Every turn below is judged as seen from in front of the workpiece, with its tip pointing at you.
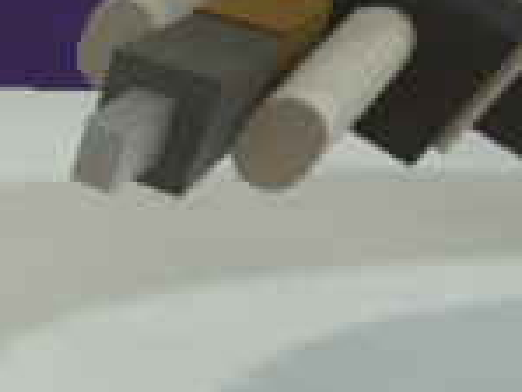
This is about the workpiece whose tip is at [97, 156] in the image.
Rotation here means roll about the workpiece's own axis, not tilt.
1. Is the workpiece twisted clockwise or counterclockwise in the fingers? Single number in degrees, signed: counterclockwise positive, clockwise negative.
+15
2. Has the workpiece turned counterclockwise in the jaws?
yes
